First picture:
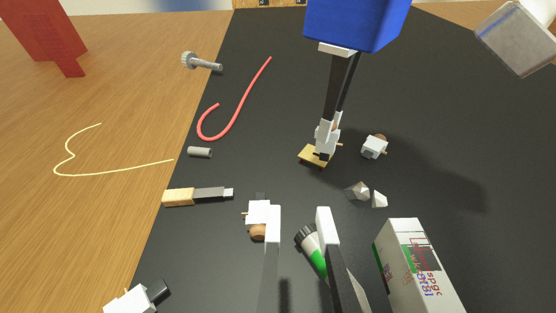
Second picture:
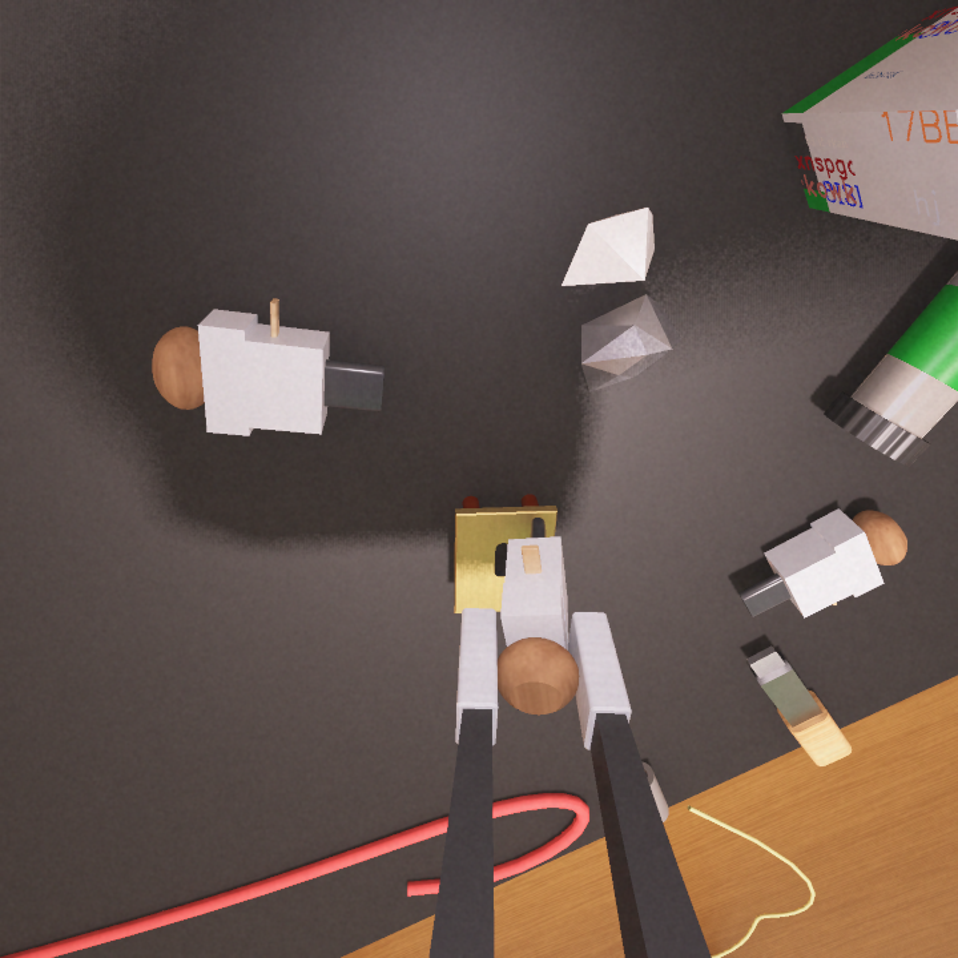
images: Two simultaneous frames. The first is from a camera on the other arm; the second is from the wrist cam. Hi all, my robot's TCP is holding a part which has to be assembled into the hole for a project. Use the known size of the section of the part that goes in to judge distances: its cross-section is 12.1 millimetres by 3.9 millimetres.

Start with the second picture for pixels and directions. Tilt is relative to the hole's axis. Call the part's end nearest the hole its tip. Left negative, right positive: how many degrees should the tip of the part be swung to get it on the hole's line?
-12°
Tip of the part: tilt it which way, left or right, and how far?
12° to the left
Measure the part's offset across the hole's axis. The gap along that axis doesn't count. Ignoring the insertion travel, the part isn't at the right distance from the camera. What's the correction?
Move it farther from the camera.
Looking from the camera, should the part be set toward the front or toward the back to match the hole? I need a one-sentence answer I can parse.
It should be set toward the back.
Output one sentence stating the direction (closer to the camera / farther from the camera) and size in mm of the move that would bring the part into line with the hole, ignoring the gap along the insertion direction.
Move it 10 mm farther from the camera.
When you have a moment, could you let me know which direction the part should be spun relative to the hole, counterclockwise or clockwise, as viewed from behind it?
Clockwise
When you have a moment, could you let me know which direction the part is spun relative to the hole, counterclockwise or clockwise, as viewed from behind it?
Counterclockwise
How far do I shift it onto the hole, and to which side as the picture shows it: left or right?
12 mm to the left
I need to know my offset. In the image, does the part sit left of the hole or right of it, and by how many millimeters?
Right of it, 12 mm
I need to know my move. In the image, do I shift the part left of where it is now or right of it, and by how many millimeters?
Left of it, 12 mm
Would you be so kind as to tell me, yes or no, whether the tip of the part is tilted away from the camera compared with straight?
No
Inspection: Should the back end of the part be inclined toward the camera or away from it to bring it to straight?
The back end should be inclined 3° toward the camera.
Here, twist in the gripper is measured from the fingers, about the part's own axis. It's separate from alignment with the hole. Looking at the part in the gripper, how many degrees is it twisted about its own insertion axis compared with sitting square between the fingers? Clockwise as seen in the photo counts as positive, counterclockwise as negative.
-11°
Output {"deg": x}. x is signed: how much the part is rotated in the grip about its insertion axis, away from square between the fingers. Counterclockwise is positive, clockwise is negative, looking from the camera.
{"deg": 11}
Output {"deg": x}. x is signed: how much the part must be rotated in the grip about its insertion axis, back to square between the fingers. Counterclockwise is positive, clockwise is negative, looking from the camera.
{"deg": -11}
